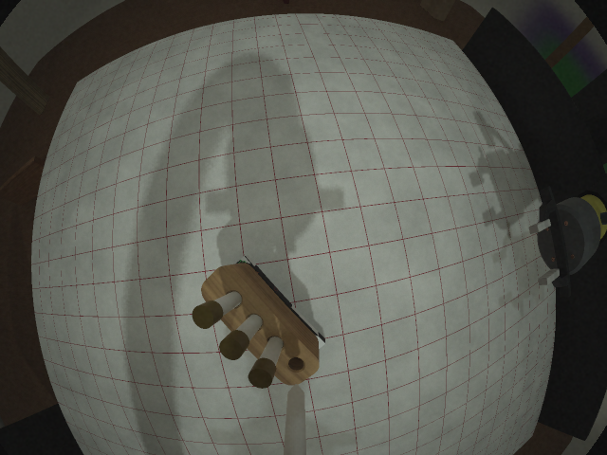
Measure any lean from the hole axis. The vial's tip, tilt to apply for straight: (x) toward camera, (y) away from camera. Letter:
y

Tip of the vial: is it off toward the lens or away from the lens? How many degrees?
Toward the lens, 5°

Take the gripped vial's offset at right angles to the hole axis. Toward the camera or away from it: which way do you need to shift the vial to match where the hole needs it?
Toward

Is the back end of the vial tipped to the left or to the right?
right

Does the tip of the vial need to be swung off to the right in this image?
Yes.

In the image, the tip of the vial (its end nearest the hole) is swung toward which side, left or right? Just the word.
left

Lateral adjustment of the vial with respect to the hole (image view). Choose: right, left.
Left

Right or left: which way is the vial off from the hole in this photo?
It's off to the right.
